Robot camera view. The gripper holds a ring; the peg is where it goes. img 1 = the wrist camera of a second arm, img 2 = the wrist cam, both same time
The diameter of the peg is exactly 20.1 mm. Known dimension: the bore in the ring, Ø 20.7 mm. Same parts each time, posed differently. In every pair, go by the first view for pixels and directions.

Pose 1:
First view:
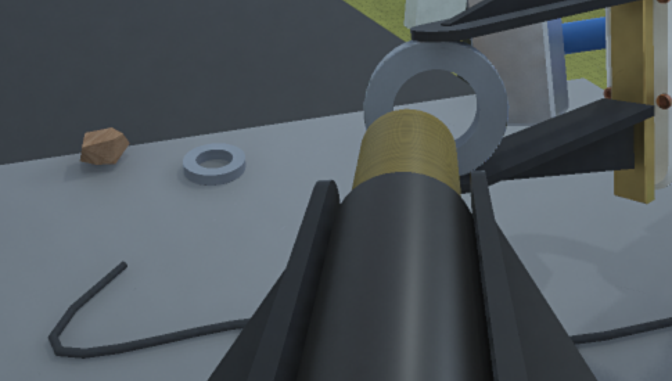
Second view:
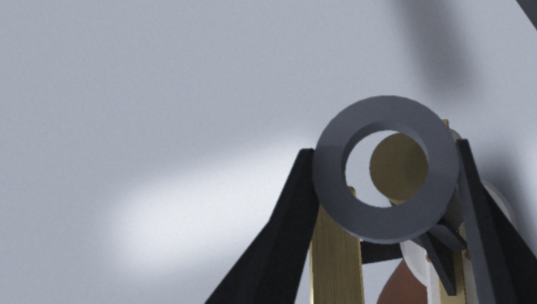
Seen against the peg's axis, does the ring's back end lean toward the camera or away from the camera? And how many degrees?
8.9° away
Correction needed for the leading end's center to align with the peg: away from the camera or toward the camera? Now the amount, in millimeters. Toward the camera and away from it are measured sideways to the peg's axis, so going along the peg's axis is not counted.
0.6 mm away
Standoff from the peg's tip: 19.7 mm

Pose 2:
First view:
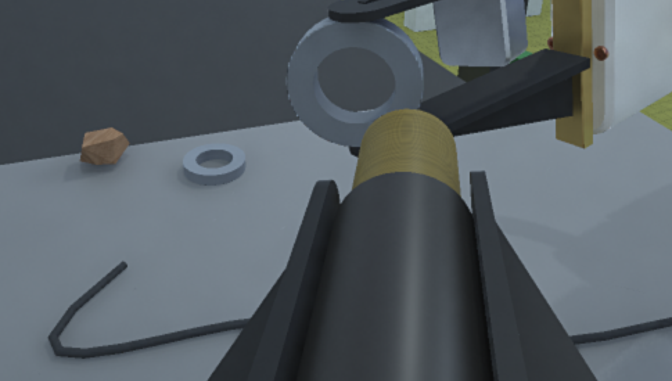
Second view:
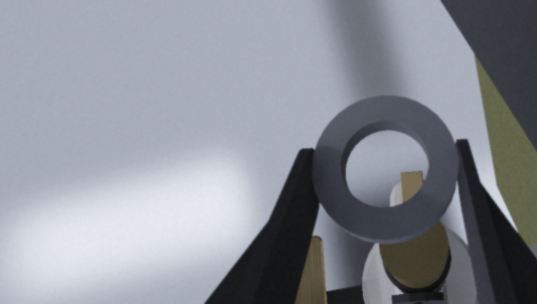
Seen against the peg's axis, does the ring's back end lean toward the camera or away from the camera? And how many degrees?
0.8° toward
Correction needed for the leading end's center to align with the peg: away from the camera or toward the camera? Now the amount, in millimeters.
1.0 mm away
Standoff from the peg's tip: 28.8 mm

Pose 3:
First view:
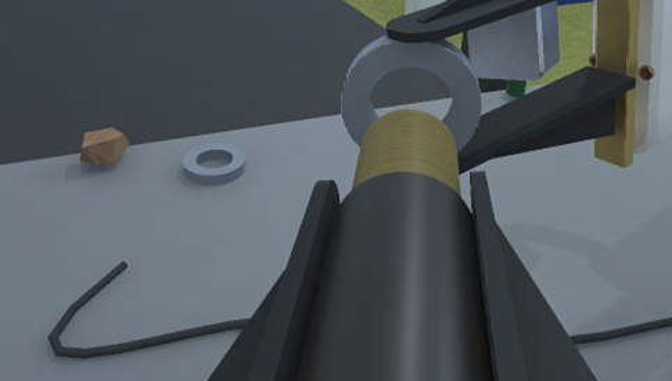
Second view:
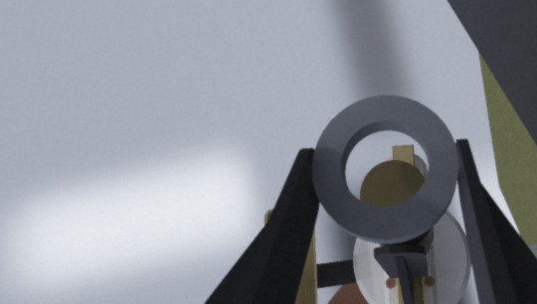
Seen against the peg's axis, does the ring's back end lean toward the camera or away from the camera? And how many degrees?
0.0°
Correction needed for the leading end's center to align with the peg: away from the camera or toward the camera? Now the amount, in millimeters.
0.0 mm
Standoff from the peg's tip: 24.3 mm

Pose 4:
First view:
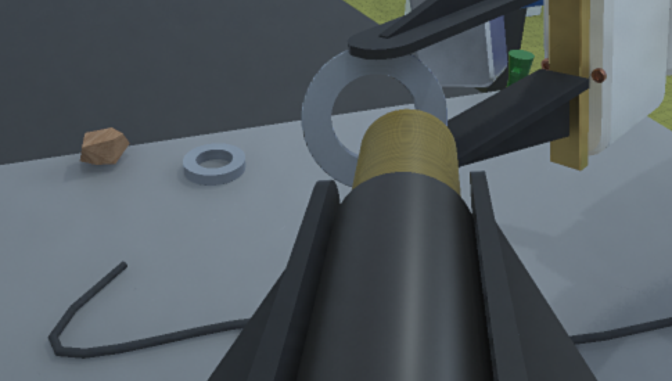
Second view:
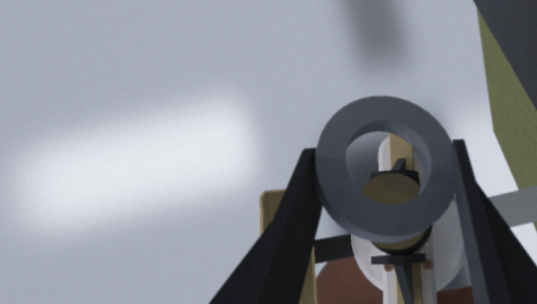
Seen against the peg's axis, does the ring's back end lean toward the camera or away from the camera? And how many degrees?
19.9° away
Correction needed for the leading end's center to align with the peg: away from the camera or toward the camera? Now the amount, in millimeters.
0.9 mm toward
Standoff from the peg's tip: 17.4 mm

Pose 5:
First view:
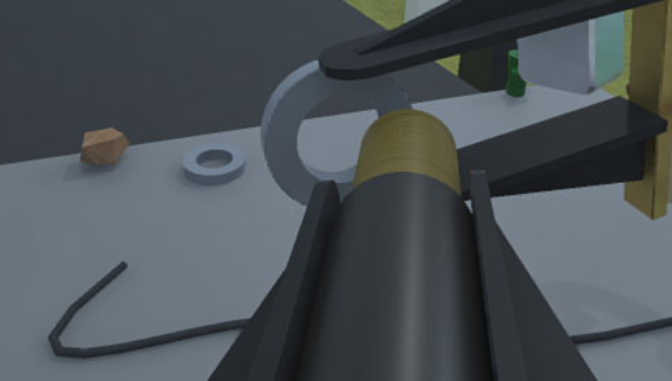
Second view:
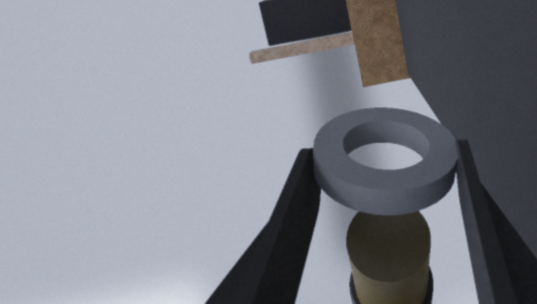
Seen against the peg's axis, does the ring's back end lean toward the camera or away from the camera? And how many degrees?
10.1° away
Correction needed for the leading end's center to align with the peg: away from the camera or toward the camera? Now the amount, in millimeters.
3.1 mm toward
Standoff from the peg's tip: 7.8 mm
